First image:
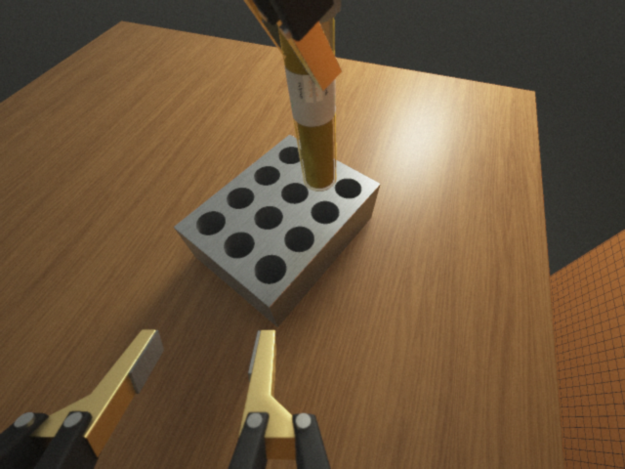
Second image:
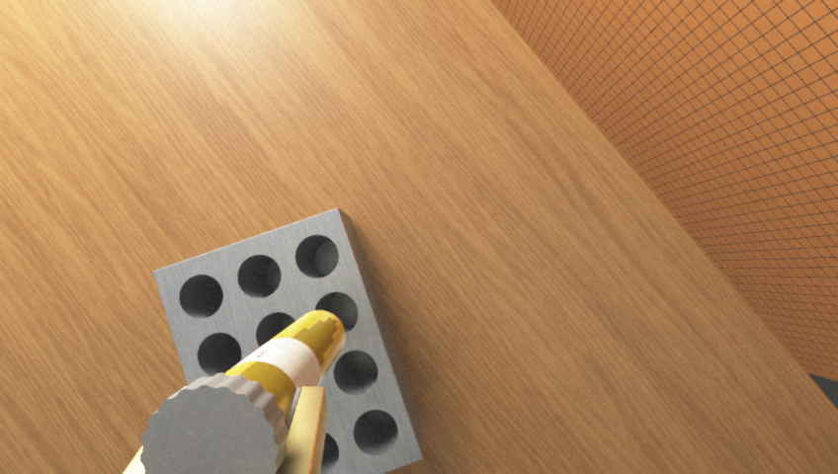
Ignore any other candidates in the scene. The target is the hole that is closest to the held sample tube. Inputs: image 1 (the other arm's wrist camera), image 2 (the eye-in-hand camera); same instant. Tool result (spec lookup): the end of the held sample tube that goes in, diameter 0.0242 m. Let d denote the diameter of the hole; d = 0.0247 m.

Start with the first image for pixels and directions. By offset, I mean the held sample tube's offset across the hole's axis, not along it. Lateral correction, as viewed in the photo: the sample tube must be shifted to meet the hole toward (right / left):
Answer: Right

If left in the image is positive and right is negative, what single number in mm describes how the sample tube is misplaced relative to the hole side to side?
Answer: +4.8 mm

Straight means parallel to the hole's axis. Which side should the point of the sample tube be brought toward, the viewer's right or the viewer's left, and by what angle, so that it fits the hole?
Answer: The viewer's left, 3.9°

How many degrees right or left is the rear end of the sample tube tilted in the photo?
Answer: 3.9° left.

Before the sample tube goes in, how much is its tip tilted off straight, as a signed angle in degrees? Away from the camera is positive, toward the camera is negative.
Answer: +2.5°

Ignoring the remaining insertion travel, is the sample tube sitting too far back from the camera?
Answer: No.

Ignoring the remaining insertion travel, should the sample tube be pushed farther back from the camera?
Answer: Yes.

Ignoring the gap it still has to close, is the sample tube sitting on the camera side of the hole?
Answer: Yes
